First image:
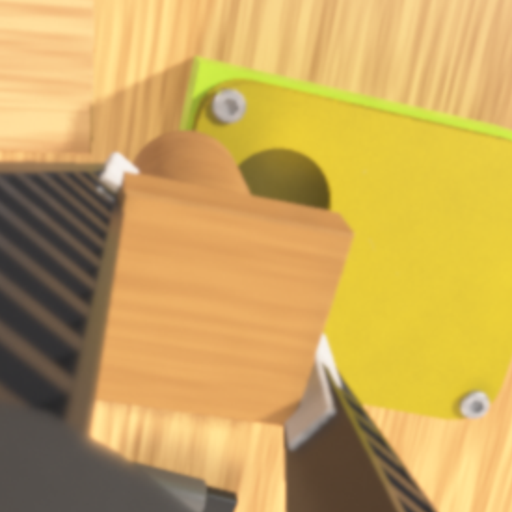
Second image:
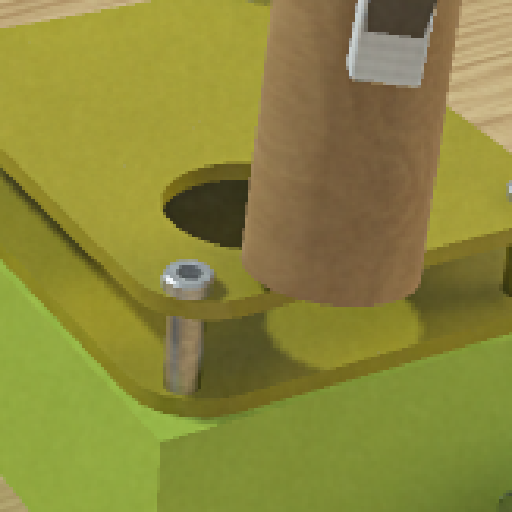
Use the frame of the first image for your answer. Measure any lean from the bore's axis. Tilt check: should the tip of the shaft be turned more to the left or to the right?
right

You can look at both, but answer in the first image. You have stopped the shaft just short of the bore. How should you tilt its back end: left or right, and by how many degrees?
Left, 3°

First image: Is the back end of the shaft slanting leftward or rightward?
It slants rightward.

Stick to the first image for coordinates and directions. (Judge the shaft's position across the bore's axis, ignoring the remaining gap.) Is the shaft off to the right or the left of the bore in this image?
The left

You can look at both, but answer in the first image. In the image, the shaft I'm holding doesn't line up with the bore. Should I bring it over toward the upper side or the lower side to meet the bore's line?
lower

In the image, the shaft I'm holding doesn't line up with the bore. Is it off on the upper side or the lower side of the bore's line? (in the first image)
upper

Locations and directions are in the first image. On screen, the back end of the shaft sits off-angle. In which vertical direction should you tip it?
Up

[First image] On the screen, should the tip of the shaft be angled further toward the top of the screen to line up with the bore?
No

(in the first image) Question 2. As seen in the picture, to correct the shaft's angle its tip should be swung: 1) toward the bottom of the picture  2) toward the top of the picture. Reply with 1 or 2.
1
